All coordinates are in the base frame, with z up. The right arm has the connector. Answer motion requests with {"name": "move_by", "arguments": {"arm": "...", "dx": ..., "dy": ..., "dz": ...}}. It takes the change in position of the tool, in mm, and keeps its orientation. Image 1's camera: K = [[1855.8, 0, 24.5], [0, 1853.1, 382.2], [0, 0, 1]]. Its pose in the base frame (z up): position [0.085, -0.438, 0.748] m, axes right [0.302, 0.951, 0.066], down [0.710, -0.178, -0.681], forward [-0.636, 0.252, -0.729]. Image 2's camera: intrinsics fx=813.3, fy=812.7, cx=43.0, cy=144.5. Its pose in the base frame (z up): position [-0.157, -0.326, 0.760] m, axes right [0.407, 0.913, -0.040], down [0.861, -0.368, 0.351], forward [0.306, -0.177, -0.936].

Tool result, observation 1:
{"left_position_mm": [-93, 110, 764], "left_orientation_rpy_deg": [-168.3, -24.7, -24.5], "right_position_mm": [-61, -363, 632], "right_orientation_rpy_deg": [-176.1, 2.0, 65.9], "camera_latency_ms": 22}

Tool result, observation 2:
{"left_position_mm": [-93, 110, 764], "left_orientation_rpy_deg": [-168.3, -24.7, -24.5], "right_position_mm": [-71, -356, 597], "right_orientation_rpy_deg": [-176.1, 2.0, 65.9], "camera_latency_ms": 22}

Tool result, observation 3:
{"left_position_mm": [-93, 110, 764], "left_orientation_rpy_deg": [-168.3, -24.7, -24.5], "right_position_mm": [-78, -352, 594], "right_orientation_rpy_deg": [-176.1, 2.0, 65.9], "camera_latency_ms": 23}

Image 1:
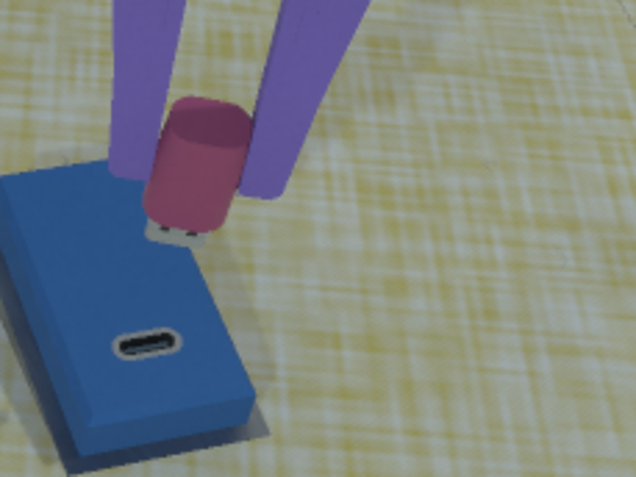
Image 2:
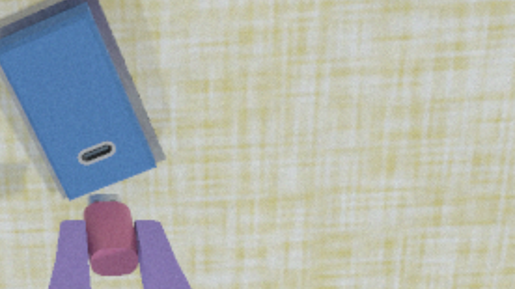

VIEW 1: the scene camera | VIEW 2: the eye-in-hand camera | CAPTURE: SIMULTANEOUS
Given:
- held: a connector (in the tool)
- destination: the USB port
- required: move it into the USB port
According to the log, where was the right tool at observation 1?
[-61, -363, 632]
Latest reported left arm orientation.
[-168.3, -24.7, -24.5]
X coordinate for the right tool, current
-78
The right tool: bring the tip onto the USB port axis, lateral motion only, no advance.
{"name": "move_by", "arguments": {"arm": "right", "dx": 0, "dy": 0, "dz": 0}}
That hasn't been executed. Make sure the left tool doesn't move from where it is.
{"name": "move_by", "arguments": {"arm": "left", "dx": 0, "dy": 0, "dz": 0}}
